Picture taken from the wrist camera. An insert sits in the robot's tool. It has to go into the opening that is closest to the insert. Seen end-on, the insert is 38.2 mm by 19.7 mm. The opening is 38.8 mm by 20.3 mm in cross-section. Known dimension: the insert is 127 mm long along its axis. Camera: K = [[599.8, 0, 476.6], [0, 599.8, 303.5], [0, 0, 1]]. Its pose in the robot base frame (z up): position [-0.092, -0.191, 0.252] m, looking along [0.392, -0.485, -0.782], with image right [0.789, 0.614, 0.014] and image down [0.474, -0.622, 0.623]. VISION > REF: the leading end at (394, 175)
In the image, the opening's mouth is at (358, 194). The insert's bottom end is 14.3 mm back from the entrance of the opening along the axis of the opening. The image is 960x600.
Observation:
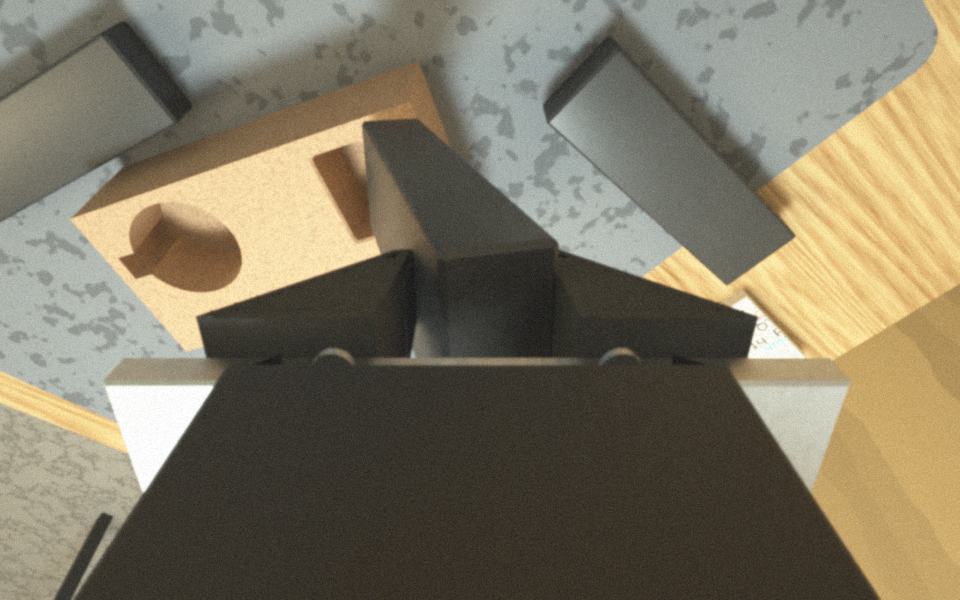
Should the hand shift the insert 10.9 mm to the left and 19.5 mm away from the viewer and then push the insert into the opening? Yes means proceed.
No. Swing the insert's back end 10 degrees to the left and 17 degrees away from the viewer, pivoting on its leading end. Turn it 20 degrees anticlockwise, as seen from its back end. Then make that move, and slide it straight in.

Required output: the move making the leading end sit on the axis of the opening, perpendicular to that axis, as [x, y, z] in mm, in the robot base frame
[-3.8, -22.1, 0.0]

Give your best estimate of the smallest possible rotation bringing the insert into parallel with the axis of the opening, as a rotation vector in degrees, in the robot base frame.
[19, -4, 0]

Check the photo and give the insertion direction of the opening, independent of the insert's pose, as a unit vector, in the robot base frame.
[0.00, 0.00, -1.00]

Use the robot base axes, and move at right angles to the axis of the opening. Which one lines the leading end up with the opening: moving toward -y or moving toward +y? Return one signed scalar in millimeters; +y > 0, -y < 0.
-22.1

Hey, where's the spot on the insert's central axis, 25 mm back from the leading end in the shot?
(405, 194)

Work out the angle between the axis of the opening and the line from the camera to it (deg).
30

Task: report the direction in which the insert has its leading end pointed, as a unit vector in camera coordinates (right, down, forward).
[-0.26, -0.42, 0.87]

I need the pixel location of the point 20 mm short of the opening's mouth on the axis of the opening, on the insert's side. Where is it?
(350, 221)

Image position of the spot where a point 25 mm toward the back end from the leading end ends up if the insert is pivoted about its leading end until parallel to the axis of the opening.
(387, 211)

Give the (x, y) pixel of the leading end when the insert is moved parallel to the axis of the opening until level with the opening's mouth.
(398, 157)
